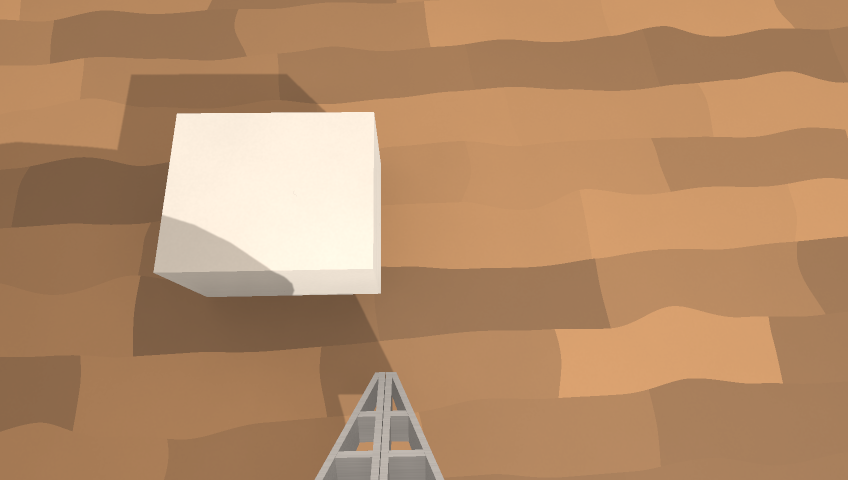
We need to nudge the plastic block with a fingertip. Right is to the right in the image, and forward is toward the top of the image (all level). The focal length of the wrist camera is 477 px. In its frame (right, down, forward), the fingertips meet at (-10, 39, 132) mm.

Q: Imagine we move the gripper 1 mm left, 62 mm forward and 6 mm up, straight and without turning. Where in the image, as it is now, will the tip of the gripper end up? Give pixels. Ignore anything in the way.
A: (386, 169)

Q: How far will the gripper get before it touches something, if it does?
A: About 25 mm

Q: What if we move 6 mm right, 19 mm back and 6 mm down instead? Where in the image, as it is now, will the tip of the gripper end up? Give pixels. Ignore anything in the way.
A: (408, 455)
